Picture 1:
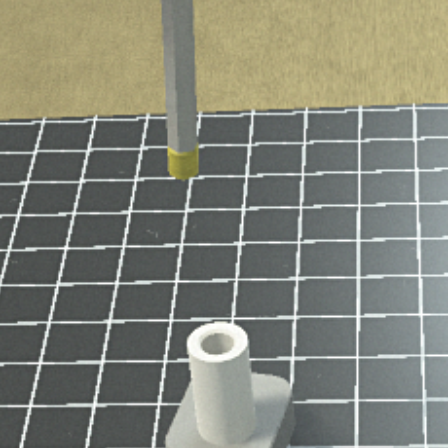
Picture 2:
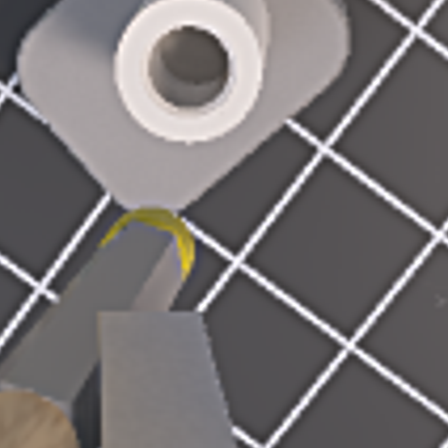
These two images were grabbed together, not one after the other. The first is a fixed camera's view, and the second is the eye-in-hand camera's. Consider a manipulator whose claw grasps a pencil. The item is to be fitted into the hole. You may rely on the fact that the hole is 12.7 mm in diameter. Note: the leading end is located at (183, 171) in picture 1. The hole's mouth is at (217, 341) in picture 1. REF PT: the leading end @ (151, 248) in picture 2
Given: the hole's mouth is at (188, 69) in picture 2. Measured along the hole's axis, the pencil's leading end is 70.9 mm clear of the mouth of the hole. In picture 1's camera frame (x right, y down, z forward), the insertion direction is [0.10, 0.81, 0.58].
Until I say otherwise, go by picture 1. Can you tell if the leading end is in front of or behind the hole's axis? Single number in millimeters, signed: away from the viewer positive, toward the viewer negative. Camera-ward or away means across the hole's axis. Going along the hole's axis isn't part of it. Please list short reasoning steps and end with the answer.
Leading end at (183, 171), hole at (217, 341)
Gap along the axis ≈ 70.9 mm
Pushed straight in, it lands at (202, 327)
Its miss has a component of 15.6 px away from the viewer
Scale that way ≈ 1.72 px/mm
Offset = 15.6 / 1.72 = 9.1 mm
Answer: 9.1

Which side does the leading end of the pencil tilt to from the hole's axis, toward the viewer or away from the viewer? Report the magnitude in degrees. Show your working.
If it were straight, the pencil would be seen about 56° from end-on
It's seen about 51° from end-on
Its tail end leans 56 - 51 = 5° toward the viewer, so its leading end points away from the viewer
Answer: Away, 5°

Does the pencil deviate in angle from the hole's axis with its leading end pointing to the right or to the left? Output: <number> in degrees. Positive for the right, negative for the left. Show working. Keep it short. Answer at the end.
Leading end at (183, 171)
50 mm back along its center line: (179, 55)
If it were straight, that would be at (169, 49)
The difference has a component of 9.4 px to the right
At about 3.01 px/mm, that's 9.4 / 3.01 = 3.1 mm
Its tail end leans asin(3.1 / 50) = 4° that way, so its leading end points to the left
Answer: -4

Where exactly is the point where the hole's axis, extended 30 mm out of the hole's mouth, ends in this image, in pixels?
(210, 277)

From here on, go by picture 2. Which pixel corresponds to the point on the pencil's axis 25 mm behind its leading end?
(130, 280)

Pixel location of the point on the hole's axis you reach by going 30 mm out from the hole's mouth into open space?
(174, 104)

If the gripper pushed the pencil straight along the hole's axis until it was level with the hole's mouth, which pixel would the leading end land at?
(188, 135)

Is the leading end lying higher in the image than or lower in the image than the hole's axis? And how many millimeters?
Lower, 10.2 mm
